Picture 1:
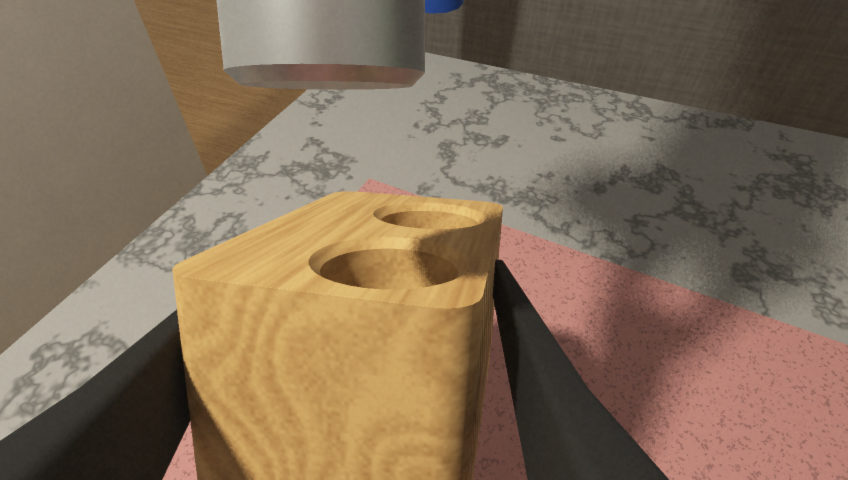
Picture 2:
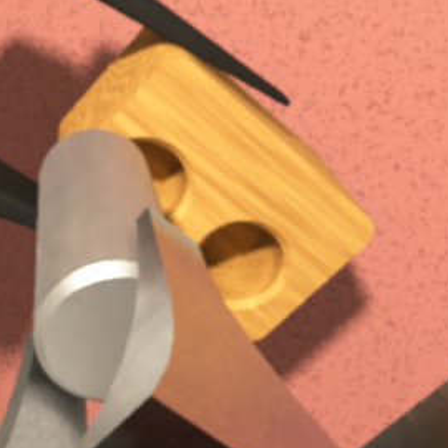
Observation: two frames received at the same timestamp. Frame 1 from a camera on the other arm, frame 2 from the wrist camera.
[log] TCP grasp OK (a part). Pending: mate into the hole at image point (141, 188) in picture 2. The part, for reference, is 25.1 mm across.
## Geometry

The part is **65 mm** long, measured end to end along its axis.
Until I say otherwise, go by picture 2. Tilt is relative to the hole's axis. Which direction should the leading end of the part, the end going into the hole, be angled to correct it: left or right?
right
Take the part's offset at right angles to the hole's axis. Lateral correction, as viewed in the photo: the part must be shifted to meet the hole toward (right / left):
Right
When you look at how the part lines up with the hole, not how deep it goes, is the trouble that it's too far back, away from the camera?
No
